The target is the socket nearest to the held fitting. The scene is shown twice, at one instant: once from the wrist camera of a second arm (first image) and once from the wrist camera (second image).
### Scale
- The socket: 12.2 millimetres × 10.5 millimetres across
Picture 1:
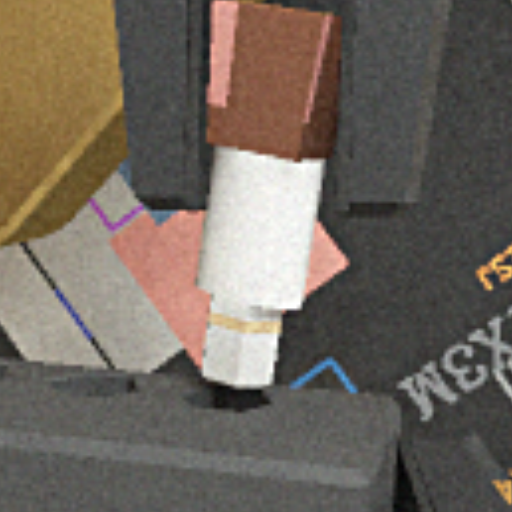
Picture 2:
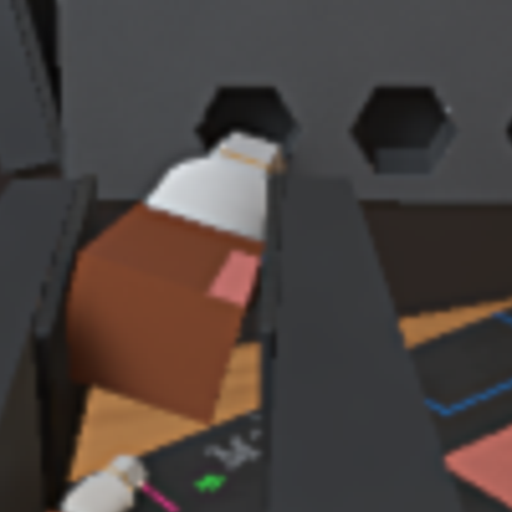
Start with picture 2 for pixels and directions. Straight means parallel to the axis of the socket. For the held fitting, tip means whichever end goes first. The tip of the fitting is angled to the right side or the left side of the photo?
It is angled to the right side.

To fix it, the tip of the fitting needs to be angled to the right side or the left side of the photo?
It needs to be angled to the left side.

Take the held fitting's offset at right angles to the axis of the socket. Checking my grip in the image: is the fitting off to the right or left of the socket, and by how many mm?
Right, 1.1 mm

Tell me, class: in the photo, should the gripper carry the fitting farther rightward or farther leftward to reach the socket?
It should carry it farther leftward.

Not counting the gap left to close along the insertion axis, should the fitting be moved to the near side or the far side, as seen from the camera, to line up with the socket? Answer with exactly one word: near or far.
near

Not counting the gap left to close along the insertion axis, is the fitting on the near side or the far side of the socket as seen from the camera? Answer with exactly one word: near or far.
far

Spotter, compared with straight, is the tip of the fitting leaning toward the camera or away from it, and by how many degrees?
Toward the camera, 1.7°

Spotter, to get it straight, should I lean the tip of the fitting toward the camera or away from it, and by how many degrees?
Away from the camera, 1.7°

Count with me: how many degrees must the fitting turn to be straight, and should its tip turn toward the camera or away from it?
1.7 degrees, away from the camera.

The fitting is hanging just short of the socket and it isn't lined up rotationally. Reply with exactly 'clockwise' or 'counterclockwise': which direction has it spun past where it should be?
clockwise

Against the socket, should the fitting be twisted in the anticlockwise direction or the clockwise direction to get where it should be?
anticlockwise

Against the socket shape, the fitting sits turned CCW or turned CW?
CW
